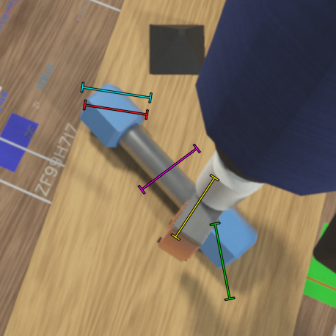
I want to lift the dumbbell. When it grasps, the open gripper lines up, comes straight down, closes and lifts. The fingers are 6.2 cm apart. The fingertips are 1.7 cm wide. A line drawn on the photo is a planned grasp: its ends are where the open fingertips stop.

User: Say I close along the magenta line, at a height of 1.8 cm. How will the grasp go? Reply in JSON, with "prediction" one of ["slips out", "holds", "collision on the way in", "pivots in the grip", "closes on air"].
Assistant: {"prediction": "holds"}
